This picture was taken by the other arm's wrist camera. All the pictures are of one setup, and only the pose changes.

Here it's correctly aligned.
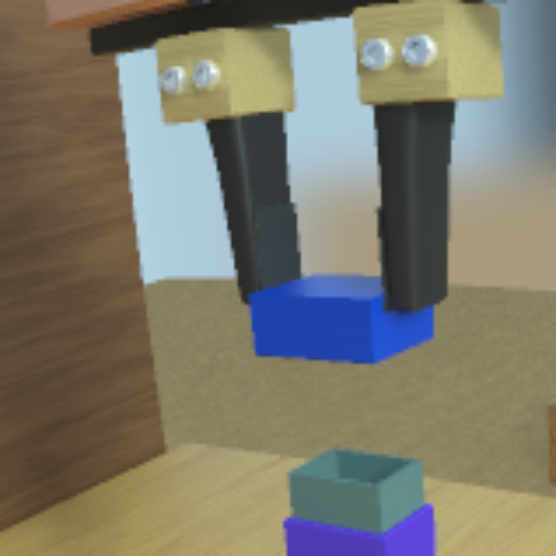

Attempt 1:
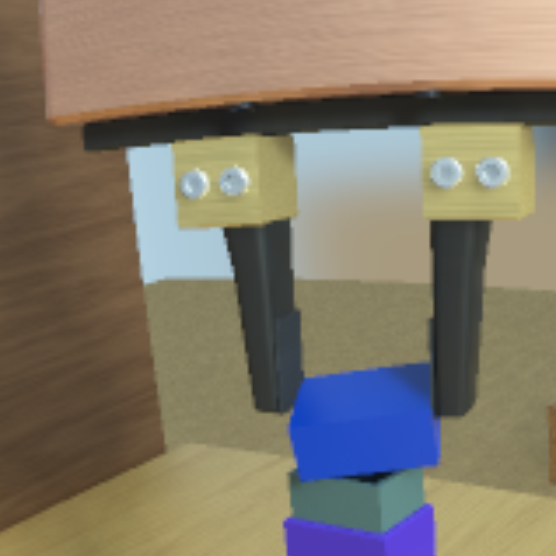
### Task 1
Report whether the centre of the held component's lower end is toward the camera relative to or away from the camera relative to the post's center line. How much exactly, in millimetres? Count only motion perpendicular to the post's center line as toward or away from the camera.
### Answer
away, 1 mm
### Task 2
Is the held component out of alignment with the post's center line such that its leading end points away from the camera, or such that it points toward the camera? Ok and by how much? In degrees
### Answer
away, 10°
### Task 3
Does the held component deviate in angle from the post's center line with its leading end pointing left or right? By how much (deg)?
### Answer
right, 7°
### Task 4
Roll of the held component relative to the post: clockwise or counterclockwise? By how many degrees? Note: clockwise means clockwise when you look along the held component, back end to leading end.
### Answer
counterclockwise, 27°
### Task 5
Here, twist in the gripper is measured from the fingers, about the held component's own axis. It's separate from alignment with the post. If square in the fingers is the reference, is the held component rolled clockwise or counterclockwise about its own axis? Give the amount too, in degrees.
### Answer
counterclockwise, 11°

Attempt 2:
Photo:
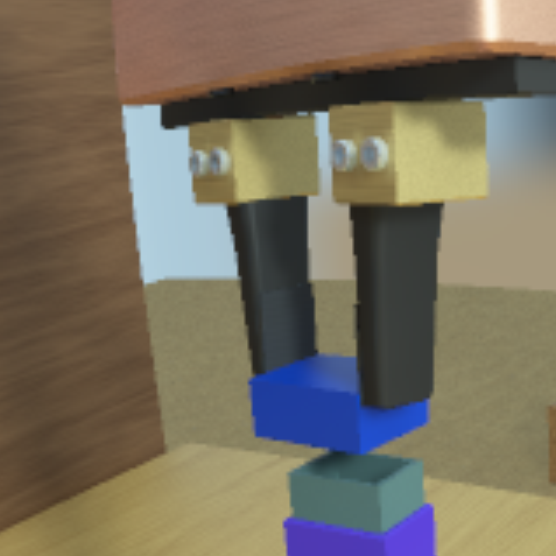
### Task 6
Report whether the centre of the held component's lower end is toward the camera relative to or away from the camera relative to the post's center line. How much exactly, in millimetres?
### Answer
away, 2 mm
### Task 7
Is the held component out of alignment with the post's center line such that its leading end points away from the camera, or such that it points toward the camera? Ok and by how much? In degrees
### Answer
0°
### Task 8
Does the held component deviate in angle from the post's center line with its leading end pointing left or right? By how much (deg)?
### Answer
0°
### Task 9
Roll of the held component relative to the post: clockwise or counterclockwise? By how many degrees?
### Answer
clockwise, 5°
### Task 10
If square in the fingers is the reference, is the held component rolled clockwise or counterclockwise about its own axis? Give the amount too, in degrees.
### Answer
counterclockwise, 14°

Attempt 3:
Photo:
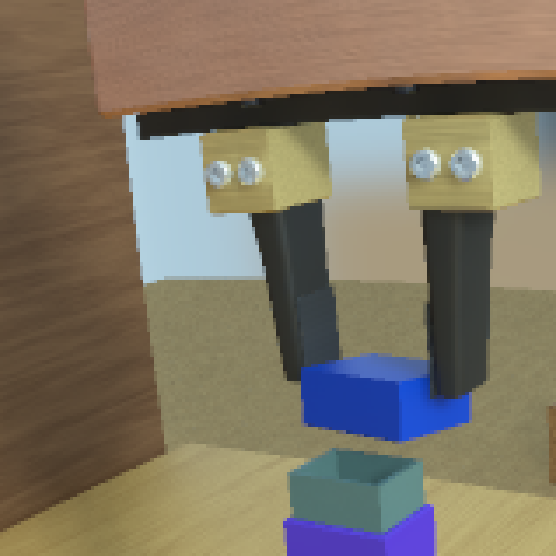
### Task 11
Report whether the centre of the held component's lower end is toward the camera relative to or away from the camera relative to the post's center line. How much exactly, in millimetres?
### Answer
away, 11 mm
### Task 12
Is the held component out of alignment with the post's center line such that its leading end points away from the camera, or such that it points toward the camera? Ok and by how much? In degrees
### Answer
toward, 4°
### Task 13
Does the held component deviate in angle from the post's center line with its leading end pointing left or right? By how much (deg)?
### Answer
left, 2°
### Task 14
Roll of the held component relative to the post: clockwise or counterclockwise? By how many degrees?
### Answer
clockwise, 10°
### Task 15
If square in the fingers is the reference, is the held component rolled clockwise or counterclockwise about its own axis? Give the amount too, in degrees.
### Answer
clockwise, 10°

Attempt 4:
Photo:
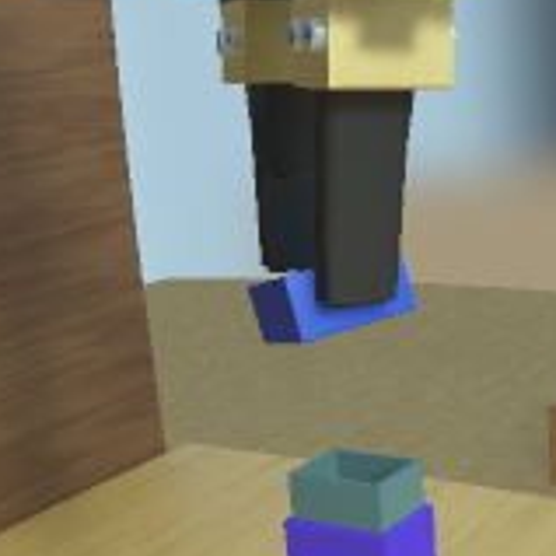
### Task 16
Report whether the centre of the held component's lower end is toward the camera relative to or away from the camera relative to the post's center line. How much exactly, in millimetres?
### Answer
toward, 5 mm
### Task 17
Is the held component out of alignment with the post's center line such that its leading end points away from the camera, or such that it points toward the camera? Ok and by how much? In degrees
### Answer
toward, 8°
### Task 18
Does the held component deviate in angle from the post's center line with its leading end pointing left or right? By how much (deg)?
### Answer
right, 11°
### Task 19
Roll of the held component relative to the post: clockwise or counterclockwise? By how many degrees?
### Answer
clockwise, 36°
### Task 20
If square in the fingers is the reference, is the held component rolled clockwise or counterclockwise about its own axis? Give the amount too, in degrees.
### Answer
counterclockwise, 1°

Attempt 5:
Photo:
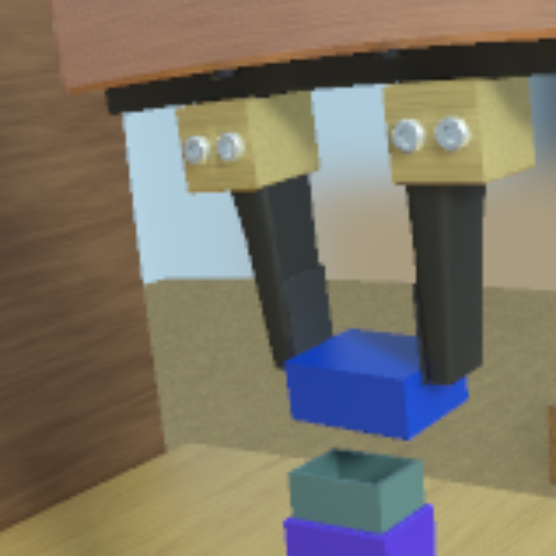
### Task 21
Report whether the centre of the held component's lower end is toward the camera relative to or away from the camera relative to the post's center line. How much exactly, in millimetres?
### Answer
toward, 1 mm
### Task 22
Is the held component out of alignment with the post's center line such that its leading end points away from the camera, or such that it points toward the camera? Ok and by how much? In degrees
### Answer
away, 5°
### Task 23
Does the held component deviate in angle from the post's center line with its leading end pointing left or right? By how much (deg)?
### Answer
right, 1°
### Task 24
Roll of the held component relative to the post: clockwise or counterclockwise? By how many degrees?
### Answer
clockwise, 2°
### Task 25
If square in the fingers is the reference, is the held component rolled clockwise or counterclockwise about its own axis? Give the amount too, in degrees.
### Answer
clockwise, 2°
